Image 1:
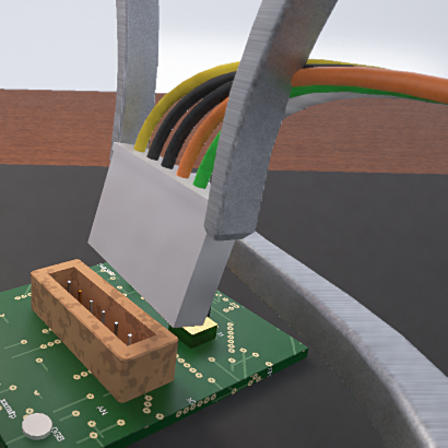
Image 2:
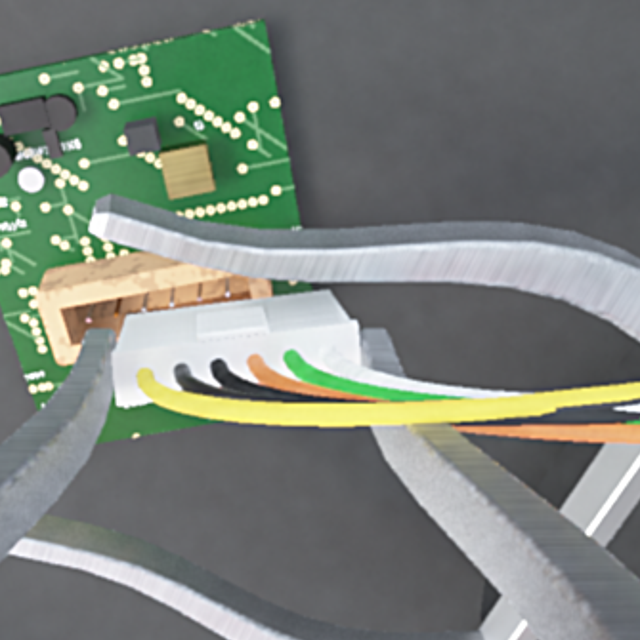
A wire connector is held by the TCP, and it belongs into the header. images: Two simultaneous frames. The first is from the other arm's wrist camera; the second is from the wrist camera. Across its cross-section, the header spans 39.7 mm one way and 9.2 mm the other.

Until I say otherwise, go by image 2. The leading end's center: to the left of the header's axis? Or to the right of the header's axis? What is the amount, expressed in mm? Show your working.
Leading end at (230, 323), header at (157, 310)
Gap along the axis ≈ 14.4 mm
Pushed straight in, it lands at (230, 292)
Its miss has a component of 71.4 px to the right
Scale that way ≈ 4.83 px/mm
Offset = 71.4 / 4.83 = 14.8 mm
Final answer: right, 14.8 mm
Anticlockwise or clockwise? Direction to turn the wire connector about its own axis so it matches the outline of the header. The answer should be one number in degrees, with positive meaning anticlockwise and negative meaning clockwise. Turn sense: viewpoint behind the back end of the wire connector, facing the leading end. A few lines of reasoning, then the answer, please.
Across its leading end, its midline runs from (130, 336) to (330, 310)
Matched to the header, that would run from (131, 344) to (329, 302)
So it's rolled about 5° clockwise
Final answer: 5
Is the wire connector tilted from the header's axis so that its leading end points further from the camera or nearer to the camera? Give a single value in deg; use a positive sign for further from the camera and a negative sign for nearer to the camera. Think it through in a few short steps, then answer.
If it were straight, the wire connector would be seen about 27° from end-on
It's seen about 14° from end-on
Its back end leans 27 - 14 = 13° nearer to the camera, so its leading end points further from the camera
Final answer: 13
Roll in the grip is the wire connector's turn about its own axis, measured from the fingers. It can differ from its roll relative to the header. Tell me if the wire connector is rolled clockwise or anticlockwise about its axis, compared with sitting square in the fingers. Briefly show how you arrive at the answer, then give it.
Across its leading end, its midline runs from (130, 336) to (330, 310)
Square in the fingers, that would run from (129, 324) to (331, 322)
So it's rolled about 7° anticlockwise
Final answer: anticlockwise
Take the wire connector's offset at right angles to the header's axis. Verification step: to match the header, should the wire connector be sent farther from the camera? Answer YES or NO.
YES
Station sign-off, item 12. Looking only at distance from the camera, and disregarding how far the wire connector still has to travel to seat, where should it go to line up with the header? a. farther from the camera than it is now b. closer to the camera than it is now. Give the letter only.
a
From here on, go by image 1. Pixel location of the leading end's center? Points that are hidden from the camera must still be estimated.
(139, 280)
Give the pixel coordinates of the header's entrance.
(97, 301)
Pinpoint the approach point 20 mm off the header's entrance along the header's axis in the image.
(100, 236)
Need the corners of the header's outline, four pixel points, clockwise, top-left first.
(48, 273), (74, 266), (156, 334), (127, 346)
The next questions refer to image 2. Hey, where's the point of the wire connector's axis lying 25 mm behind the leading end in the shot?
(235, 358)
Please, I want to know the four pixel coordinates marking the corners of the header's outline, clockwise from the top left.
(59, 308), (246, 273), (254, 312), (71, 346)
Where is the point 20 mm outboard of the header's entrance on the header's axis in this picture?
(150, 356)
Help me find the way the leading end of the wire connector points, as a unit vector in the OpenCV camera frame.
[-0.04, -0.26, 0.96]
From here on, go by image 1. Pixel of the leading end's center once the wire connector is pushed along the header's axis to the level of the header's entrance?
(135, 330)
